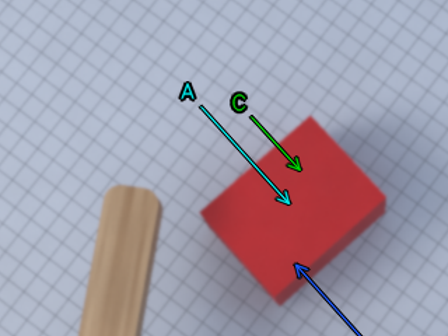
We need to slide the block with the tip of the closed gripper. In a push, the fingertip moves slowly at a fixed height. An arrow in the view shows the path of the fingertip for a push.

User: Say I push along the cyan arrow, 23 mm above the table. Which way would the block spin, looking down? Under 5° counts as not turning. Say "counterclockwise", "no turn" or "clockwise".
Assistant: no turn
